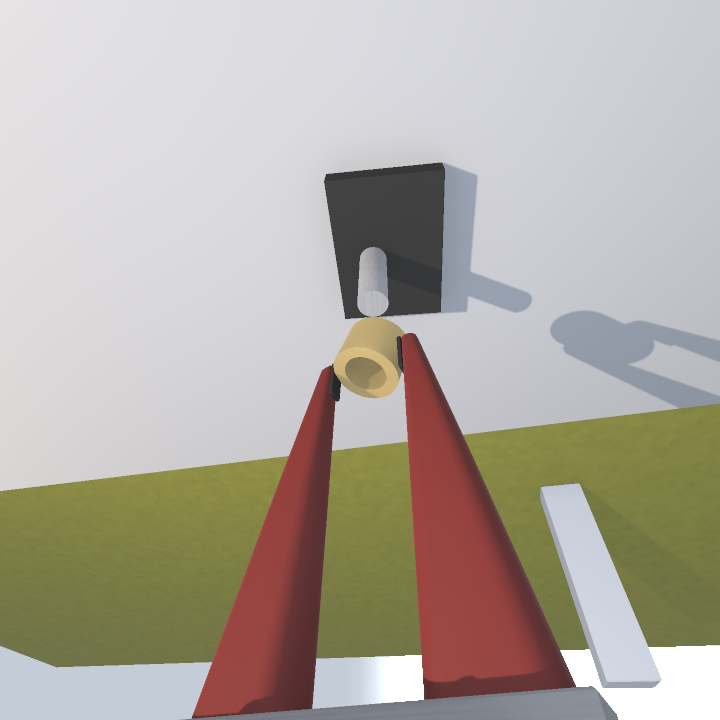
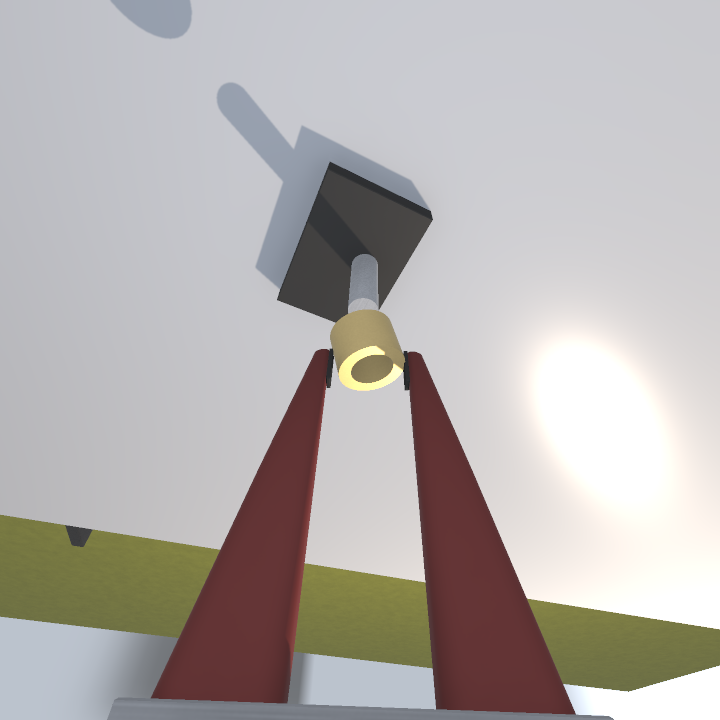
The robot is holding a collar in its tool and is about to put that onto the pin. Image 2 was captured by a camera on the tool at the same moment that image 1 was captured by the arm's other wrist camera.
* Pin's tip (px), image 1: [372, 304]
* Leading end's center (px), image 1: [379, 342]
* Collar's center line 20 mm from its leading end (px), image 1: [366, 371]
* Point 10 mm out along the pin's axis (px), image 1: [372, 315]
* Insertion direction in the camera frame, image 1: [0.03, -0.66, 0.75]
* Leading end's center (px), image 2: [361, 332]
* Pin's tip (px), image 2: [363, 311]
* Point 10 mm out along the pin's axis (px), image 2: [362, 323]
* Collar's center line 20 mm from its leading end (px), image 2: [371, 367]
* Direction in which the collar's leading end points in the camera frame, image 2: [-0.21, -0.74, 0.64]
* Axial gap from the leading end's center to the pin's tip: 24.5 mm
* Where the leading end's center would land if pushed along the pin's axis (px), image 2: [362, 302]
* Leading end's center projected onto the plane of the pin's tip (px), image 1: [378, 311]
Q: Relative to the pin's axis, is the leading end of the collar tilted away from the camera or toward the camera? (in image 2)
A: Toward
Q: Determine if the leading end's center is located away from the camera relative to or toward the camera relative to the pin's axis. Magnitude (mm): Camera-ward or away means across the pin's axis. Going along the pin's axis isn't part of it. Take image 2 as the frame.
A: Toward, 5.2 mm
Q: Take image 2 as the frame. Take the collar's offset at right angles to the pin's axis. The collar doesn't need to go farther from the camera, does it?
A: Yes, it does.
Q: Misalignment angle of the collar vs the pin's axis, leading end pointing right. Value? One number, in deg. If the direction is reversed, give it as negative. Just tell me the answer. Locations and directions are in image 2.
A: -14
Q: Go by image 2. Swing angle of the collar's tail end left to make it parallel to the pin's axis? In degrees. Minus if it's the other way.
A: 14
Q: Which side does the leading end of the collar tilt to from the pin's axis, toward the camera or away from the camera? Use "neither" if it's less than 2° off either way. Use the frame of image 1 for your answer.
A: neither
